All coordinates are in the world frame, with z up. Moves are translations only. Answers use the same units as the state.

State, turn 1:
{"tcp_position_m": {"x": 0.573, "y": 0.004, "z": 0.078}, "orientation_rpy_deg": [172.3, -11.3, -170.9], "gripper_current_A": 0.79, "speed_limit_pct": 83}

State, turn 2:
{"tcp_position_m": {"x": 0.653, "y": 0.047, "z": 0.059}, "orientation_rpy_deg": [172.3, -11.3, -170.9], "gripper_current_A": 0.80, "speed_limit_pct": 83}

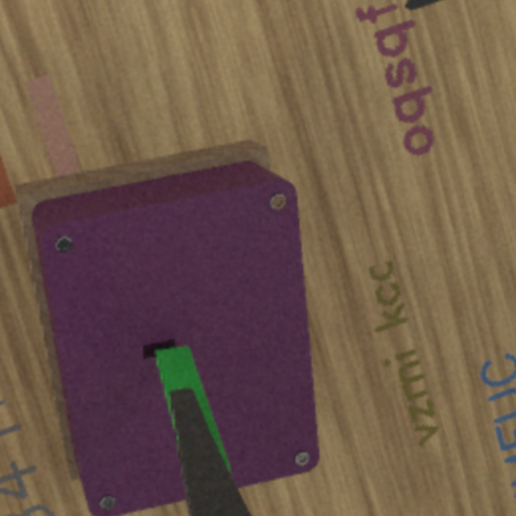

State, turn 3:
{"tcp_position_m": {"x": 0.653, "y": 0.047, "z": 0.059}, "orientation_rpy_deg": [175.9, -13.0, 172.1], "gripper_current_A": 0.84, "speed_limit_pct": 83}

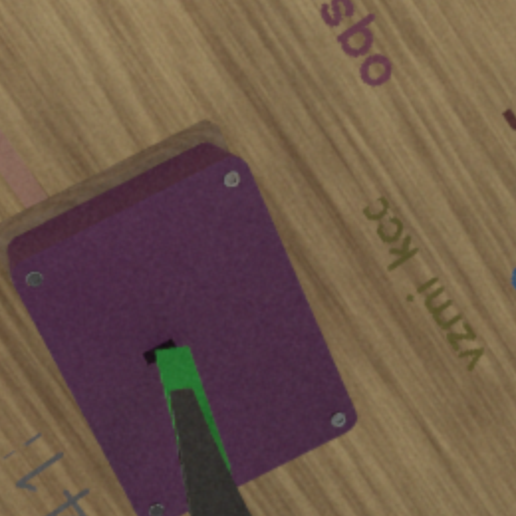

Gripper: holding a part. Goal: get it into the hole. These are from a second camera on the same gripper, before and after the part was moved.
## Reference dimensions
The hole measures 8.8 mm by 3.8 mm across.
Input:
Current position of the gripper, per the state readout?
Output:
{"x": 0.653, "y": 0.047, "z": 0.059}
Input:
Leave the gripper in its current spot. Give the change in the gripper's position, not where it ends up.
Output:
{"x": 0.000, "y": 0.000, "z": 0.000}
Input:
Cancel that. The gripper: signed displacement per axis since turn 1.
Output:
{"x": 0.080, "y": 0.043, "z": -0.019}
